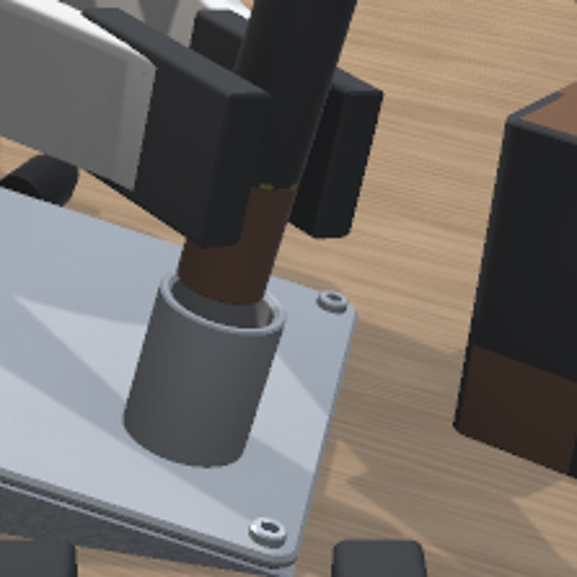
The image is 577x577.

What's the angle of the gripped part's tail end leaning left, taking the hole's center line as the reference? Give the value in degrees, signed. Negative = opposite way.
0
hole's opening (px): [223, 298]
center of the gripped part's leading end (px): [219, 284]
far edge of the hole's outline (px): [230, 277]
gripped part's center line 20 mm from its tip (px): [255, 165]
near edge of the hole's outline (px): [217, 321]
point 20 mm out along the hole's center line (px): [258, 182]
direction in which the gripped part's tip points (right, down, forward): [-0.27, 0.79, 0.55]
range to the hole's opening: 33.1 cm
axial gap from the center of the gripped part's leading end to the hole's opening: 1.9 mm
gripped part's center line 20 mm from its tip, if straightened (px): [254, 167]
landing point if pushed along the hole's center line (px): [216, 295]
